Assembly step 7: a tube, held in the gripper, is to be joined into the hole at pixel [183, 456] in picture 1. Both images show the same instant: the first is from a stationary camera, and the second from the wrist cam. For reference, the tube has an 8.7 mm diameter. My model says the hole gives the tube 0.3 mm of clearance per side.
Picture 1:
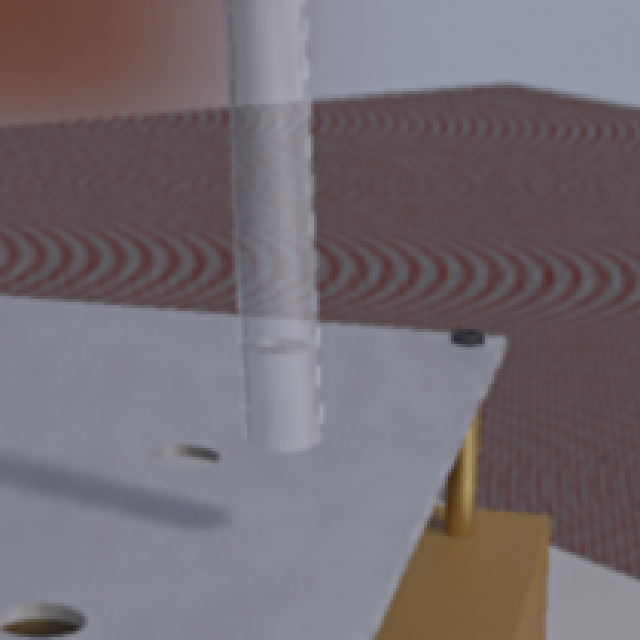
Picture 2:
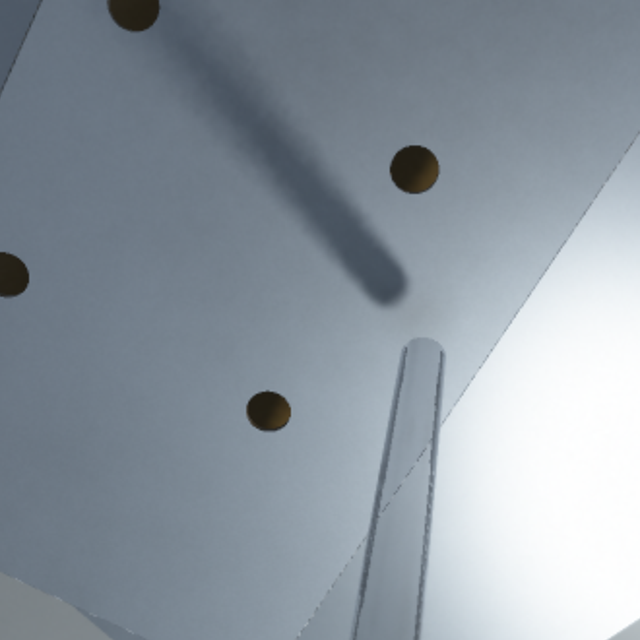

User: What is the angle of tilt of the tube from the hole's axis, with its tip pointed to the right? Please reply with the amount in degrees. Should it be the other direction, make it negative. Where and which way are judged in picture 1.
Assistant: 4.2
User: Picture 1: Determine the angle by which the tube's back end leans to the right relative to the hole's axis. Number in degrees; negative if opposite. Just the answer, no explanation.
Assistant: -4.2
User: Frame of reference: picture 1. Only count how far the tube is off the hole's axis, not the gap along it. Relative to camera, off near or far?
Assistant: Near
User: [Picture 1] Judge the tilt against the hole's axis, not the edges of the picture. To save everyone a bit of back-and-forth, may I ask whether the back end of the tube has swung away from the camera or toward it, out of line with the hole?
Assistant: Toward
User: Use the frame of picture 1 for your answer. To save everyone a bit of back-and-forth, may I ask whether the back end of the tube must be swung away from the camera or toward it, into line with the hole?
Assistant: Away
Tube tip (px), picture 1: [283, 437]
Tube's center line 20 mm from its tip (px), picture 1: [275, 266]
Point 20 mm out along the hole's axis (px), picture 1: [187, 300]
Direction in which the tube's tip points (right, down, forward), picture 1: [0.04, 0.98, 0.19]
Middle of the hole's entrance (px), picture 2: [414, 169]
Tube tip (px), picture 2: [423, 357]
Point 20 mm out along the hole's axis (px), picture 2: [418, 194]
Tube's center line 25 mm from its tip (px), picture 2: [414, 423]
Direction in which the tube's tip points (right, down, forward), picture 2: [0.10, -0.42, 0.90]
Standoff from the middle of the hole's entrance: 1.20 cm
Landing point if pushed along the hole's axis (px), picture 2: [420, 334]
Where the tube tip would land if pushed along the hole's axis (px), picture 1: [279, 542]
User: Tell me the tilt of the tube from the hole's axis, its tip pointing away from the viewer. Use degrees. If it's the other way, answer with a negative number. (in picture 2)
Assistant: -2.7
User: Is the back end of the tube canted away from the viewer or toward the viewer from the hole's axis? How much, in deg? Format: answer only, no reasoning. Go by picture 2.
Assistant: 2.7 degrees away
